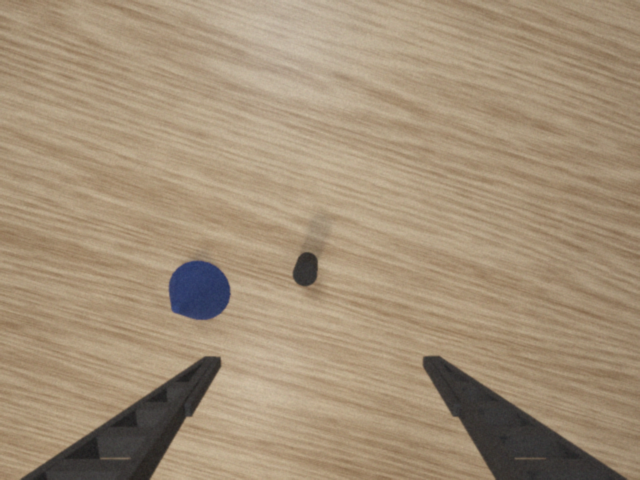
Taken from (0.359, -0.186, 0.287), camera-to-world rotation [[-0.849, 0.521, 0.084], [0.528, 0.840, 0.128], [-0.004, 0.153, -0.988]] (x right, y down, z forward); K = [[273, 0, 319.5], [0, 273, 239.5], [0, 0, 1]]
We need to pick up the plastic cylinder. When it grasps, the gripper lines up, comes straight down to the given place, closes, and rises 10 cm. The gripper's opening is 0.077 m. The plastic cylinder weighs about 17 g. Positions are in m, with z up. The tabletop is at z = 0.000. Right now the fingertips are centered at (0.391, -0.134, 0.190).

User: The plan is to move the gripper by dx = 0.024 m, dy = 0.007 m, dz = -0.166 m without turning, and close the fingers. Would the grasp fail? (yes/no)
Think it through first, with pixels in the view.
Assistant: Open fingertips: (265, 279) and (343, 279)
Their height above the table: 0.025 m
Way in: clear.
The fingers overlap it by 0.022 m from their tips.
They meet a corner or a slope.
That's too steep for friction to hold.
Answer: yes

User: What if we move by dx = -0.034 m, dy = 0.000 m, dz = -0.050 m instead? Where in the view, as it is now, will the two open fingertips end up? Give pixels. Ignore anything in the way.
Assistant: (303, 278) and (442, 278)

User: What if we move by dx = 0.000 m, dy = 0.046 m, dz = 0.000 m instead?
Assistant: (286, 448) and (476, 448)

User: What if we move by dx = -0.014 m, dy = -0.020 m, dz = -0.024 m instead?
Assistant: (240, 280) and (409, 280)

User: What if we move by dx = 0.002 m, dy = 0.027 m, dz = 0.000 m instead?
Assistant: (255, 416) and (449, 416)

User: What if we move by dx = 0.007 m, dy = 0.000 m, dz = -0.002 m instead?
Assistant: (208, 367) and (404, 367)

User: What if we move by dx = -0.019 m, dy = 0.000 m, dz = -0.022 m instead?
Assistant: (272, 313) and (440, 313)

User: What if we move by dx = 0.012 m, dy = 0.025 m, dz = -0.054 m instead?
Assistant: (261, 350) and (390, 350)
